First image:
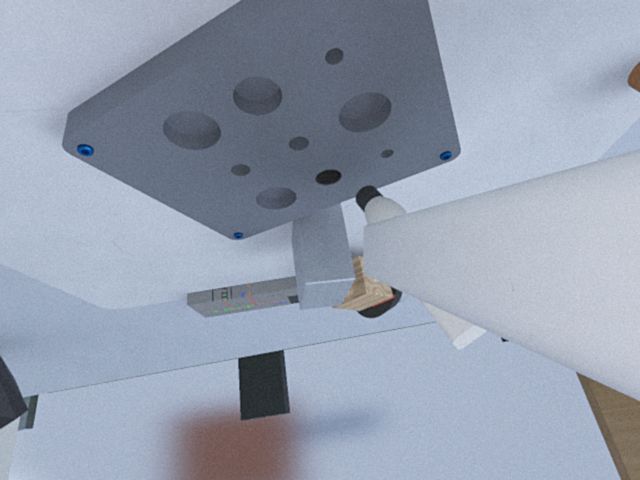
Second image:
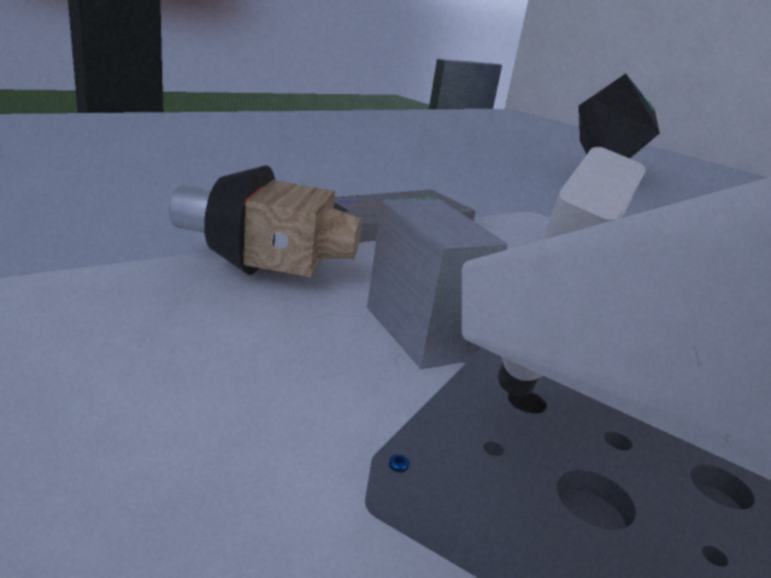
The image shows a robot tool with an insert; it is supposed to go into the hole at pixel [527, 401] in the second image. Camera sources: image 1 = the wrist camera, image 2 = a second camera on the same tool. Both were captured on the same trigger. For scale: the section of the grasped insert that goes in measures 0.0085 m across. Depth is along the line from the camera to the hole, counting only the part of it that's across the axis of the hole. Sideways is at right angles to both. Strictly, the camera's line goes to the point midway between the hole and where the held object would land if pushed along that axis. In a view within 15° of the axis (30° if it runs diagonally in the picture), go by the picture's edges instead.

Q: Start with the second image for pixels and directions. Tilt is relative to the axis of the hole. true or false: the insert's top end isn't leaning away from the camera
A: true
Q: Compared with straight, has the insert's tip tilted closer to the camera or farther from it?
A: Farther from the camera.
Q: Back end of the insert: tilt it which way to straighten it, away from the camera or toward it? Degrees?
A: Away from the camera, 25°
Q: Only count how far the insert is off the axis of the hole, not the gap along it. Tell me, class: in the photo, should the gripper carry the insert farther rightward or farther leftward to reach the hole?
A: It should carry it farther rightward.
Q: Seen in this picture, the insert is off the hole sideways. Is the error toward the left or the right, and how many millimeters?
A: Toward the left, 4 mm
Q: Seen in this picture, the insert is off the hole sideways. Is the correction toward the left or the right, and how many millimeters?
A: Toward the right, 4 mm
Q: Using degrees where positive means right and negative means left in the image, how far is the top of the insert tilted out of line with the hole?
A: 5°
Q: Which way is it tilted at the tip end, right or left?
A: left
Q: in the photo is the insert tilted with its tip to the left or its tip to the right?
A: left
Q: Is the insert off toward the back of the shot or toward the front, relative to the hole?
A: Toward the front
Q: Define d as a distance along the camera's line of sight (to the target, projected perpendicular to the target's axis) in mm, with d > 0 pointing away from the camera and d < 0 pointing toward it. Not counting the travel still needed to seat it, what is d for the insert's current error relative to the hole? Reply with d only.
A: -11
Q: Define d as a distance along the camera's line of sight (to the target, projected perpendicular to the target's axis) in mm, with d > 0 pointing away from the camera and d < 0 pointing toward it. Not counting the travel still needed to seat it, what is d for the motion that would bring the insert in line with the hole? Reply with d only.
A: 11
